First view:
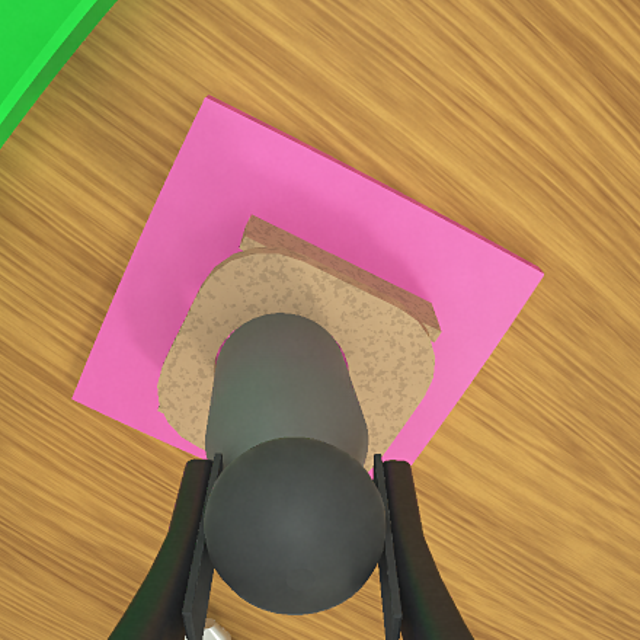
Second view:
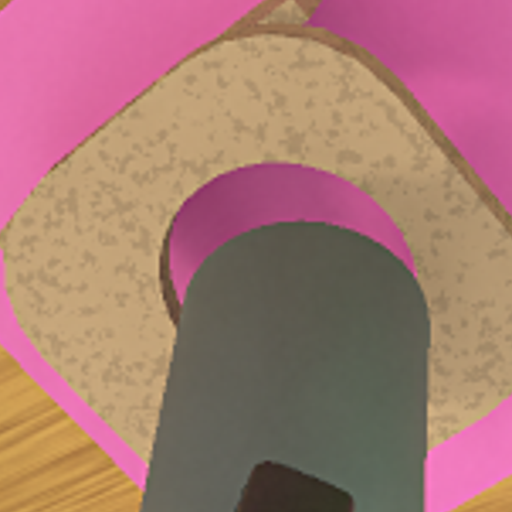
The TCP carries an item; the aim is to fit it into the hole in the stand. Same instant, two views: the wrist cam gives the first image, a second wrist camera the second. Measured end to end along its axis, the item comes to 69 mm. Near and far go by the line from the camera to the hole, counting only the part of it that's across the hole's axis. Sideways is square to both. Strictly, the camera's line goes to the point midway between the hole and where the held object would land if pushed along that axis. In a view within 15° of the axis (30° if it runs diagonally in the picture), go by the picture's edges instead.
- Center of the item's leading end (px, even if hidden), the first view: (280, 374)
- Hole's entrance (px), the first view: (281, 376)
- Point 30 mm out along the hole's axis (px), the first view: (273, 461)
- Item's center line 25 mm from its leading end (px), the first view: (285, 425)
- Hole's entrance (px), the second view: (286, 285)
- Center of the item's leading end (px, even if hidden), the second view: (305, 322)
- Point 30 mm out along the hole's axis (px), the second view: (219, 435)
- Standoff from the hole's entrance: 5.2 mm
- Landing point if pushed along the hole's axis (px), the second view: (315, 299)
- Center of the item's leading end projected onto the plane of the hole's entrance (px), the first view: (281, 362)

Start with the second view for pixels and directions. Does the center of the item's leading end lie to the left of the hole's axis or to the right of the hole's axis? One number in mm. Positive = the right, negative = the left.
3.5

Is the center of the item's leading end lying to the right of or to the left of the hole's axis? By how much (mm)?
3.5 mm right

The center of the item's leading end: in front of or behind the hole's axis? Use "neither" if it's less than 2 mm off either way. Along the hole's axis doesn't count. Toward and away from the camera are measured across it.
neither

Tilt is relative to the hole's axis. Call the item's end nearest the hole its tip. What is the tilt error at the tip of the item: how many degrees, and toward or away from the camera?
5° toward the camera

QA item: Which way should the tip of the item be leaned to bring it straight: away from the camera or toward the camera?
The tip should be leaned 5° away from the camera.

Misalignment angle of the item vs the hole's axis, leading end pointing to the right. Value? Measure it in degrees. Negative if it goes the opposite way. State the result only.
-10

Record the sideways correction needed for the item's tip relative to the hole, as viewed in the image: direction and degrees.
Right, 10°
